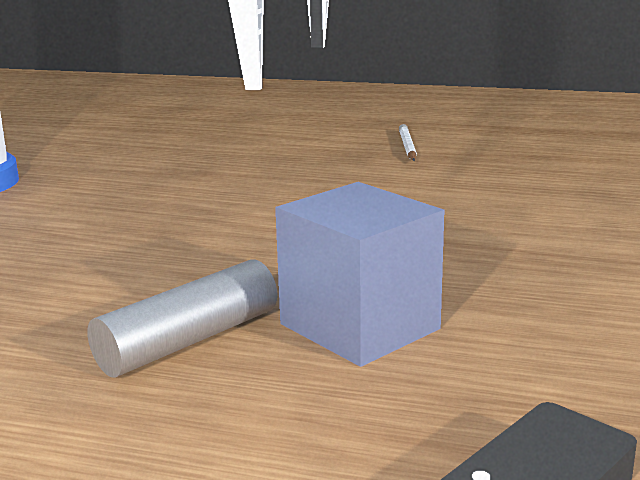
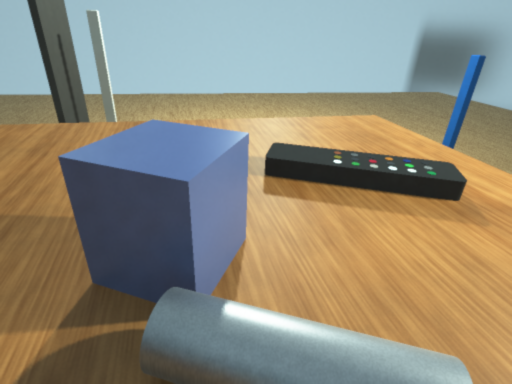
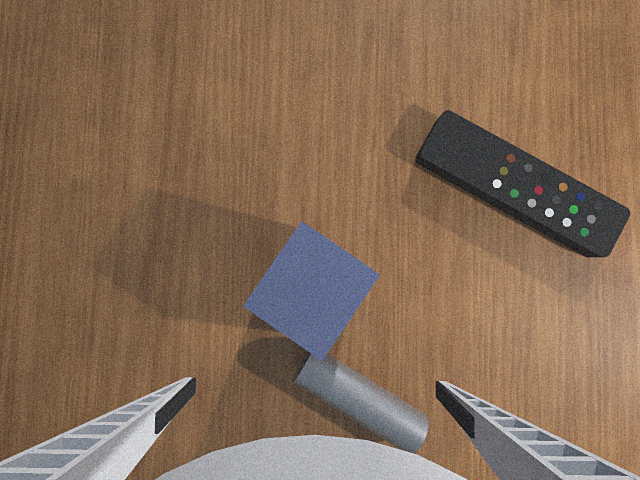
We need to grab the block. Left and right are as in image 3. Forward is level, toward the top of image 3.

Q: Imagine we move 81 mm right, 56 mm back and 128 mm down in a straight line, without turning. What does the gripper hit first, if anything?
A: The solid steel rod
